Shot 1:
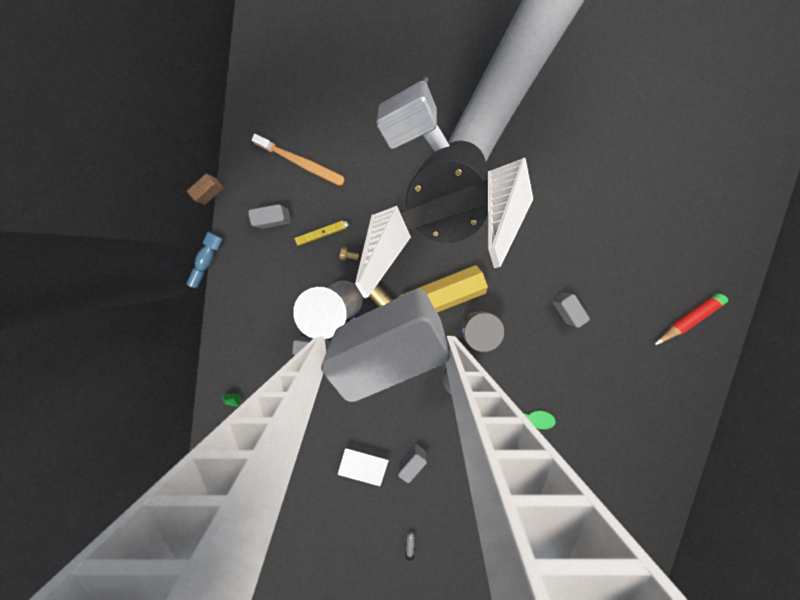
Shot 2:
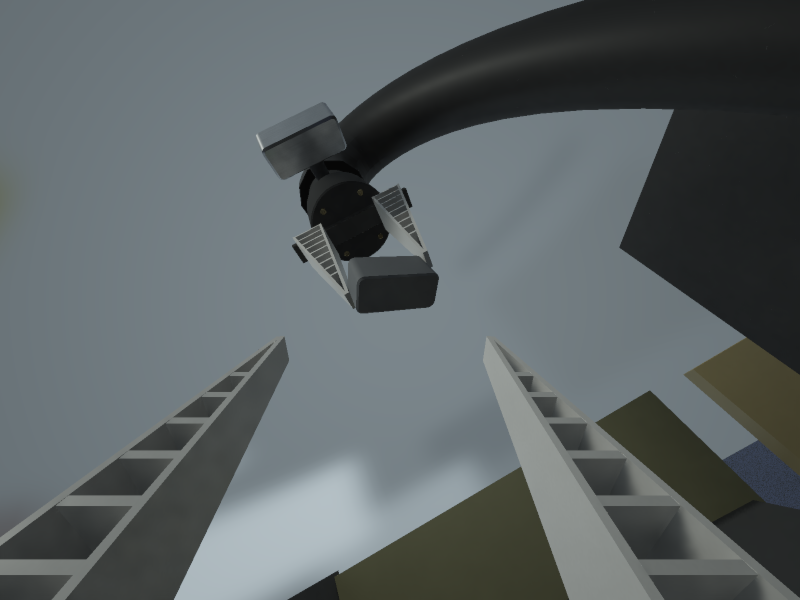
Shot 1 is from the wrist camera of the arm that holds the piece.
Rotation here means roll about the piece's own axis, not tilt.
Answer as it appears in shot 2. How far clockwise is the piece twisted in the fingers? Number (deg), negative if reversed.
28
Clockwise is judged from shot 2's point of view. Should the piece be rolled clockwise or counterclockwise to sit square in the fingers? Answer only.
counterclockwise
